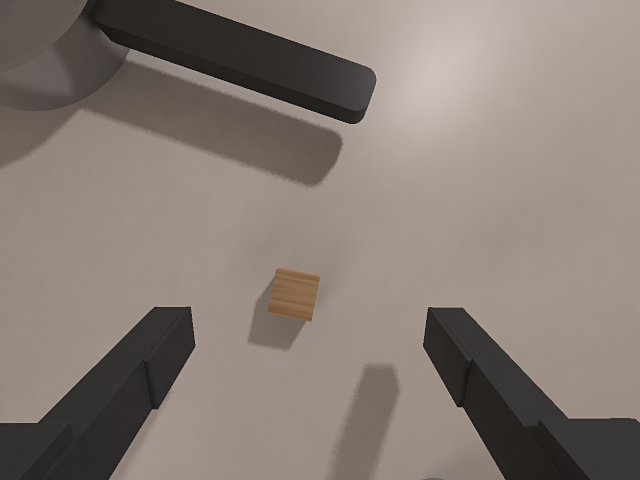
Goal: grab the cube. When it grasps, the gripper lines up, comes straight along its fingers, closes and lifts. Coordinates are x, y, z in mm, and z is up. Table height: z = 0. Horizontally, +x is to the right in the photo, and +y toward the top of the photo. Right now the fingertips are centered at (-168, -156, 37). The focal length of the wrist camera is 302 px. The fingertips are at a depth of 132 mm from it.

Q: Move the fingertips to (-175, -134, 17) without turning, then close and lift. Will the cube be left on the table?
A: No

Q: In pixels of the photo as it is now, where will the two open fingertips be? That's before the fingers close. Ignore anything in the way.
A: (196, 272) and (396, 273)

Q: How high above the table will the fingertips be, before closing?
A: 17 mm

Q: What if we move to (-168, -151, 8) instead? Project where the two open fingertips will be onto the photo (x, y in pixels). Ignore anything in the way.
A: (215, 304) and (404, 305)
